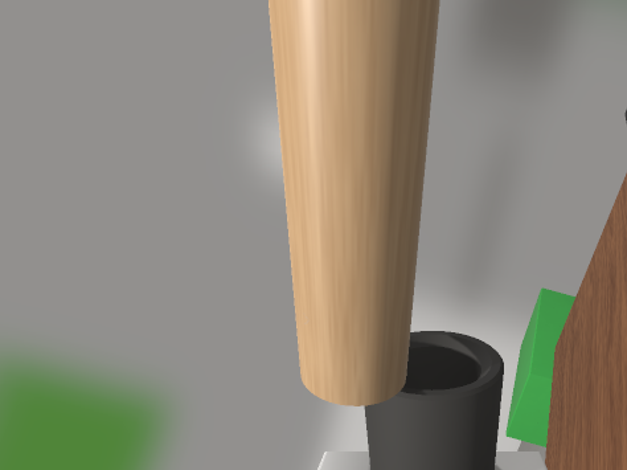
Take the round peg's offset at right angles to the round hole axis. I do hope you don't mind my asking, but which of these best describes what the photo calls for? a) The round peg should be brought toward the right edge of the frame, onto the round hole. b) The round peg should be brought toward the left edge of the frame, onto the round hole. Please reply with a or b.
a
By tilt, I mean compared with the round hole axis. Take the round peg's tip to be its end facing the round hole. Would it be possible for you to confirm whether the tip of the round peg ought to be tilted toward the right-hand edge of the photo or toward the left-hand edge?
It ought to be tilted toward the right-hand edge.
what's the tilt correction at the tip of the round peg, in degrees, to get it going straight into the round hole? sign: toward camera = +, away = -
+7°
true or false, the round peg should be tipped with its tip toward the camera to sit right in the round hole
true
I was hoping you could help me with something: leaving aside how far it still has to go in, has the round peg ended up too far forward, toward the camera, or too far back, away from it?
forward
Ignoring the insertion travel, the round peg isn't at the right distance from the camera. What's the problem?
It's too close to the camera.
